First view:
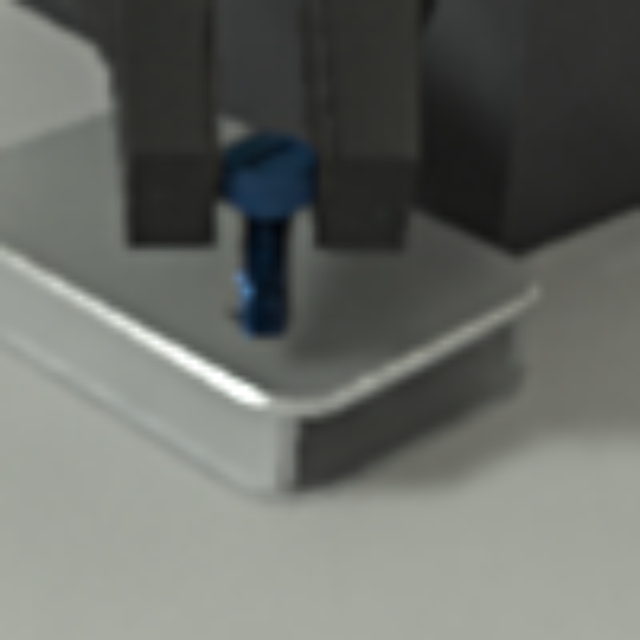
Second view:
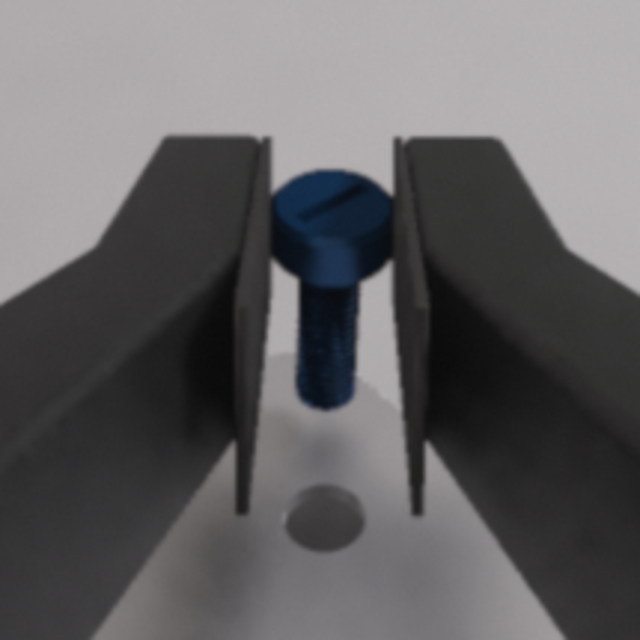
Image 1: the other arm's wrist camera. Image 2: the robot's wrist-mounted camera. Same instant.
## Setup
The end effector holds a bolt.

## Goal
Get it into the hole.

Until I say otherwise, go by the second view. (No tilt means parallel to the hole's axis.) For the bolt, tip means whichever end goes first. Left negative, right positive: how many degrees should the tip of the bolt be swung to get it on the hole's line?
2°

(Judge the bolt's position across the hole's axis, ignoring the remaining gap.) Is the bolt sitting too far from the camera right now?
Yes

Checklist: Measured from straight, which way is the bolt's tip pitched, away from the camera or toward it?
The tip is pitched 2° toward the camera.

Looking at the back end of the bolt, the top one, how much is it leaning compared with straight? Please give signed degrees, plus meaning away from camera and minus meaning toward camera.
+2°
